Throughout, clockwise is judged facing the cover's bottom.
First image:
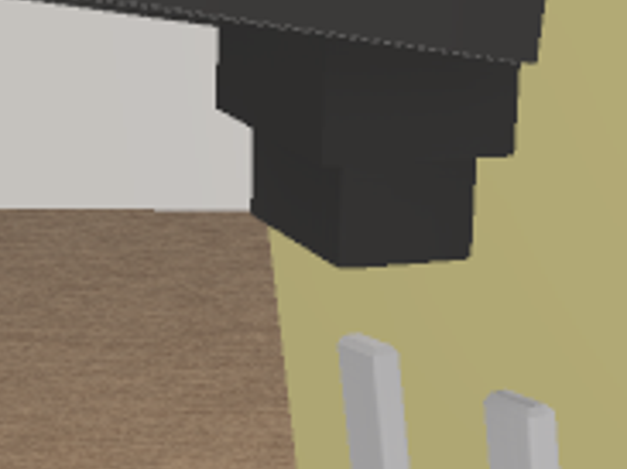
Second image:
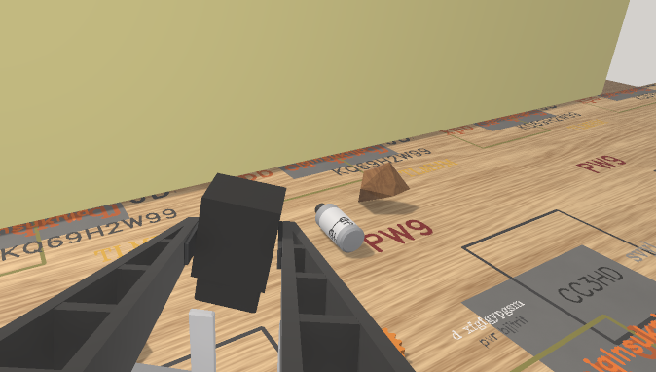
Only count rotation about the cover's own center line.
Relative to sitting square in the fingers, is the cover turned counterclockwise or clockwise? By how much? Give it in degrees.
counterclockwise, 5°
